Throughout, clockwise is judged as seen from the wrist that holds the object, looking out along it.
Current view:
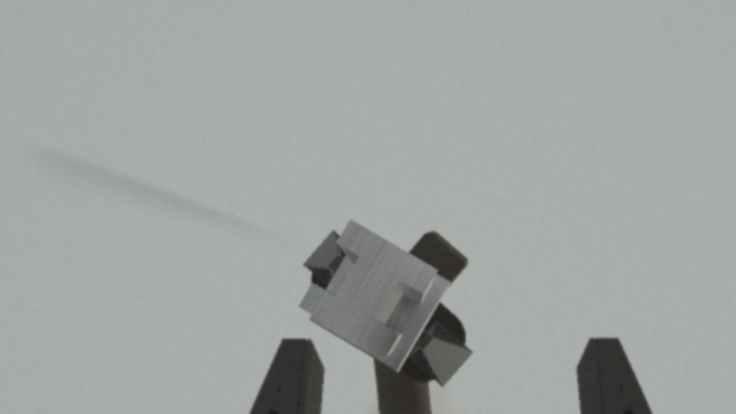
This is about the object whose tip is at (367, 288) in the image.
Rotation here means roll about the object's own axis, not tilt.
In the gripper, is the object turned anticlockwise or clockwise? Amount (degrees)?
Clockwise, 11°
